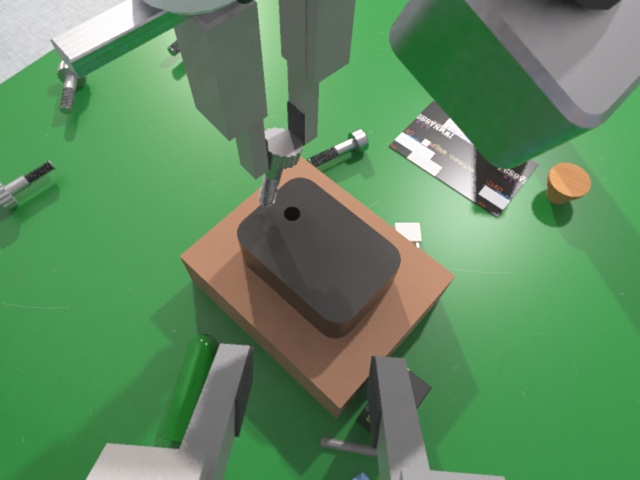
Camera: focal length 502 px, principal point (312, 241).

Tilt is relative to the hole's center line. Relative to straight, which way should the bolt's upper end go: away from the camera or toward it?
Its upper end should go toward the camera.
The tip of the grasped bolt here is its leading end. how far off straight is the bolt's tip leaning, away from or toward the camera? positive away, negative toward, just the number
-11.5°
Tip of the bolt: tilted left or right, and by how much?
Left by 14.7°
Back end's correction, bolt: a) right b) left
b
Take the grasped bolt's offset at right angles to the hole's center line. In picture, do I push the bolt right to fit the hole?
Yes
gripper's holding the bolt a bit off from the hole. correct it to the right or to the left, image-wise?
to the right
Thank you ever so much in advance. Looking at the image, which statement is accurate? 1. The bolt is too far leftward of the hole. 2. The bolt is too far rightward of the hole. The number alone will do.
1
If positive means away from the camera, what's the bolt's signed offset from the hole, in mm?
+3.3 mm
